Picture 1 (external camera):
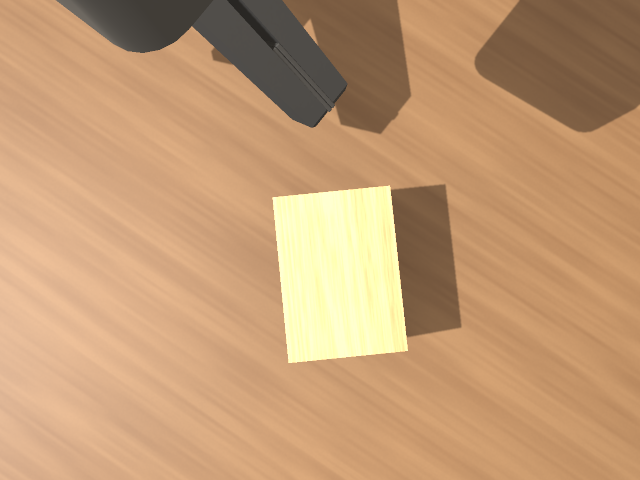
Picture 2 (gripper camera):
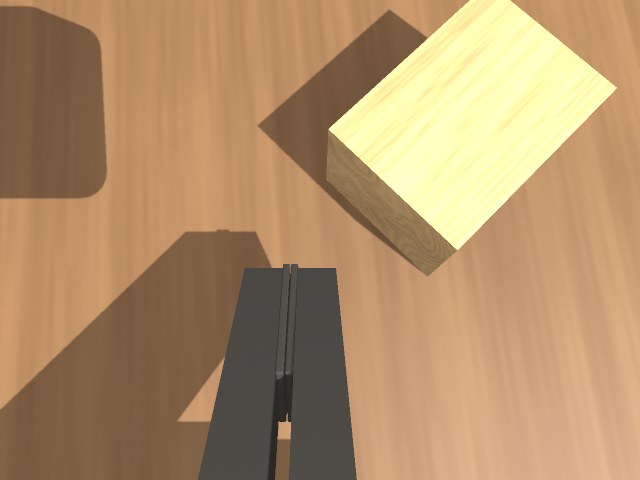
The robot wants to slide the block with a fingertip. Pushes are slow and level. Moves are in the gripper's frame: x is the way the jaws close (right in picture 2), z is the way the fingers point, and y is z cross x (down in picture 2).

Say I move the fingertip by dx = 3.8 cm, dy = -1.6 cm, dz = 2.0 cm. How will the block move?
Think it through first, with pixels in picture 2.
The push goes from [291, 287] to [481, 161].
In picture 2, it goes mostly right.
The center of mass is at [456, 138]. Projected to the push's height, it's at [468, 118].
The push's line passes below the center of mass.
Pushing right, below the center of mass, turns it counterclockwise.
Answer: It slides, and turns counterclockwise by about 30° (seen from above).

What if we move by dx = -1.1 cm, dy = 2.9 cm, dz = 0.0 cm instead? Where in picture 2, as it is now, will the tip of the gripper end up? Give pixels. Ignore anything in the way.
[248, 386]

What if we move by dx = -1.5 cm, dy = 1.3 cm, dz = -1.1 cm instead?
[210, 380]

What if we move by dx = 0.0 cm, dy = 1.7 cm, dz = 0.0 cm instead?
[294, 350]
